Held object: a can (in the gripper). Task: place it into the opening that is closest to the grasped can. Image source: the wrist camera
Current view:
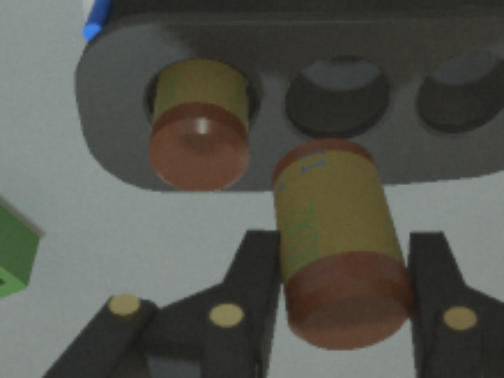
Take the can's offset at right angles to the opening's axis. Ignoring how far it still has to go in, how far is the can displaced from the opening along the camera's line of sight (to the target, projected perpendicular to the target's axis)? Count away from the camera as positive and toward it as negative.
-2 mm

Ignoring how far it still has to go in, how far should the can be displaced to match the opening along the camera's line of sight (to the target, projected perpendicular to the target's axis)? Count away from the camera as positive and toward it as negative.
+2 mm

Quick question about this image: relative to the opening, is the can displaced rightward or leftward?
It's displaced leftward.

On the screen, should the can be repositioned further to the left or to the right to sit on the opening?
It should be repositioned further to the right.
